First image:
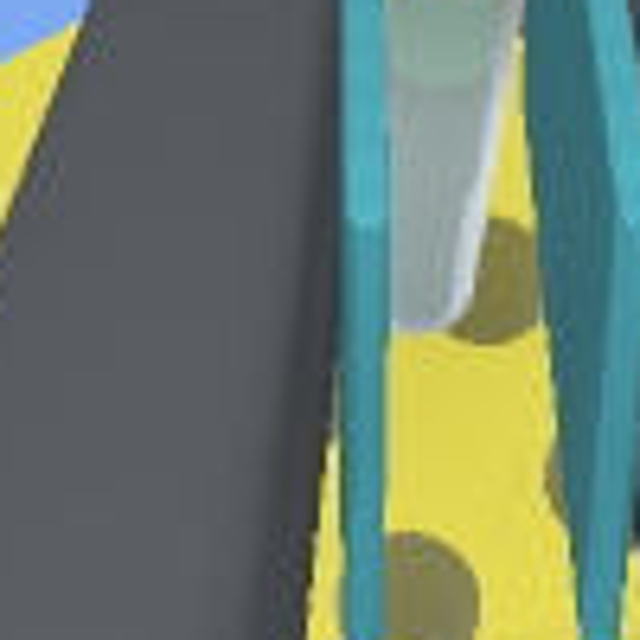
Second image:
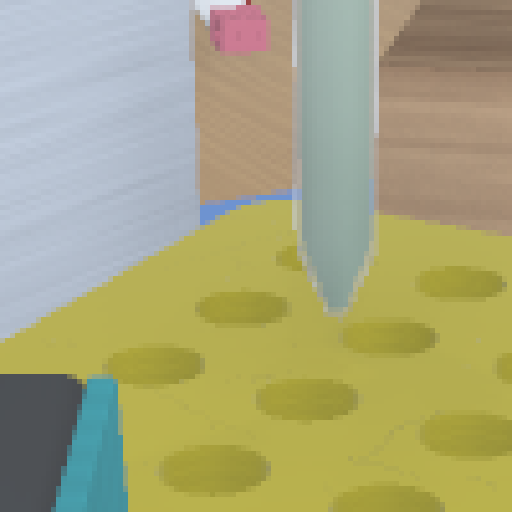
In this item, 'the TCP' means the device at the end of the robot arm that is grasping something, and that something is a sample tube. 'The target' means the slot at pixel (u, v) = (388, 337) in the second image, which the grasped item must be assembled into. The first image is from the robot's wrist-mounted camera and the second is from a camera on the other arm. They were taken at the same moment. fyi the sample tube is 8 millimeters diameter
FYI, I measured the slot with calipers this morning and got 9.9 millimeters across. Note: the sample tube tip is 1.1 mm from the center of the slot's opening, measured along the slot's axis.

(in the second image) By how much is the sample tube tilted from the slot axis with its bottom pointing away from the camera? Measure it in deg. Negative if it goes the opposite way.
0.0
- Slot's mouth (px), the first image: [484, 278]
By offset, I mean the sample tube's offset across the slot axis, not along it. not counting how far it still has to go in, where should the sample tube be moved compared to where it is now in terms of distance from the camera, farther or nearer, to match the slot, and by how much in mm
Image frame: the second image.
nearer, 3.0 mm
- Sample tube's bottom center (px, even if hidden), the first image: [411, 311]
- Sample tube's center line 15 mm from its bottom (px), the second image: [336, 170]
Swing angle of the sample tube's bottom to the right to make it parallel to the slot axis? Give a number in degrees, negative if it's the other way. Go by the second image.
0.0
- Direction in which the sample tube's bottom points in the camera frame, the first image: [0.00, 0.45, 0.90]
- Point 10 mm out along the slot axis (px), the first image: [493, 231]
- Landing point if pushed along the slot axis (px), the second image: [337, 325]
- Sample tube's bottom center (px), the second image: [336, 315]
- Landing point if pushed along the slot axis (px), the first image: [411, 316]
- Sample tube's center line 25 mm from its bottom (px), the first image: [425, 185]
